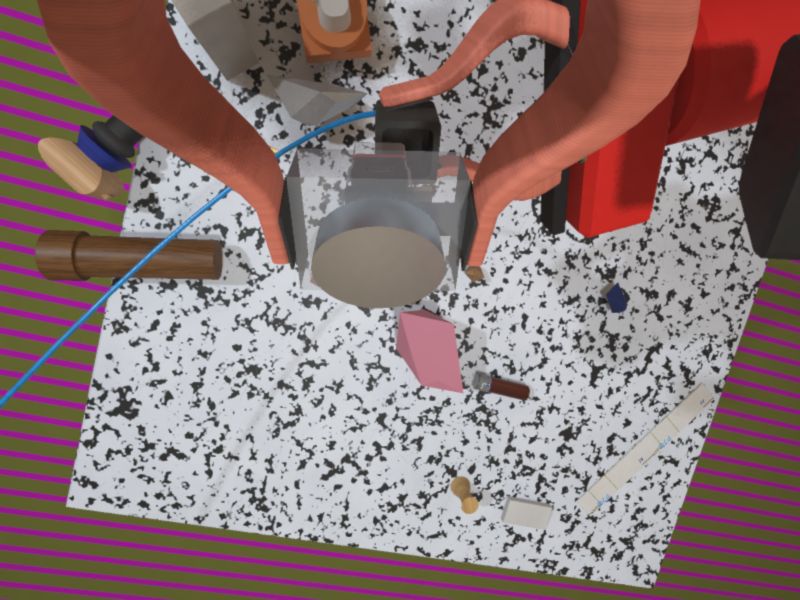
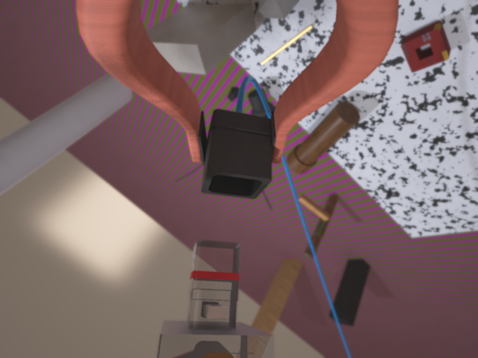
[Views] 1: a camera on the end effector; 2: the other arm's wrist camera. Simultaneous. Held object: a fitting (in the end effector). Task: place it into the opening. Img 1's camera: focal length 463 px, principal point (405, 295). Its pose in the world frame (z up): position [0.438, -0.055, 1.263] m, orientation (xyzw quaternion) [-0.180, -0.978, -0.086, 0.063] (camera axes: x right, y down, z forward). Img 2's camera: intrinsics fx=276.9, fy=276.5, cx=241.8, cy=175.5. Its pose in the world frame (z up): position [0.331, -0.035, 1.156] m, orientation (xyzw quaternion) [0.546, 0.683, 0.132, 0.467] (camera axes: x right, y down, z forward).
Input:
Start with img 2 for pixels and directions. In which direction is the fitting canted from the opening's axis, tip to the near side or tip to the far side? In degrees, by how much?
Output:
0°
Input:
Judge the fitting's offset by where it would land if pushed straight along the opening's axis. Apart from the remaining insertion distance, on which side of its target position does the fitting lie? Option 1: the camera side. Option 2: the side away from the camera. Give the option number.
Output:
2
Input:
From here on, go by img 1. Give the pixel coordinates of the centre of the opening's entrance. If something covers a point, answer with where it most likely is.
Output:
(407, 153)
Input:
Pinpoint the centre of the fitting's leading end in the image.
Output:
(379, 166)
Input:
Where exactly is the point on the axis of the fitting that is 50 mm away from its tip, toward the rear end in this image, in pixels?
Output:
(378, 265)
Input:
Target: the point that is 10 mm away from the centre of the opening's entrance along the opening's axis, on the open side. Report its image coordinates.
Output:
(408, 166)
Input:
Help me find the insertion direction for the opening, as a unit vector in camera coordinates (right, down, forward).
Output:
[-0.04, -0.62, 0.79]
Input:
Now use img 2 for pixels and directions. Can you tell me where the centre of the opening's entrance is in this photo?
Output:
(234, 186)
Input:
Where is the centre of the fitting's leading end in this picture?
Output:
(216, 244)
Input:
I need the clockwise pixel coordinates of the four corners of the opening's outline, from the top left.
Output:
(213, 174), (264, 180), (251, 196), (207, 191)
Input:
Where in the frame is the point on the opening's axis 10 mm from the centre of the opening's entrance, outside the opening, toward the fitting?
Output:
(232, 215)
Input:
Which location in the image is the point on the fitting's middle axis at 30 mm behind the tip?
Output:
(208, 346)
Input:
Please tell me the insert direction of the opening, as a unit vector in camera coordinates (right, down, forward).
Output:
[0.04, -0.92, 0.40]
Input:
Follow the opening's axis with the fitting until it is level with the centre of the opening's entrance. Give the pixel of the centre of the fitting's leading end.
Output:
(220, 193)
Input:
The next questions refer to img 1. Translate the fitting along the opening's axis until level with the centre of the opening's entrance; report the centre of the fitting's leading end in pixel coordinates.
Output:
(379, 143)
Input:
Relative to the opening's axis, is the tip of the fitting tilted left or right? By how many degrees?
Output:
0°
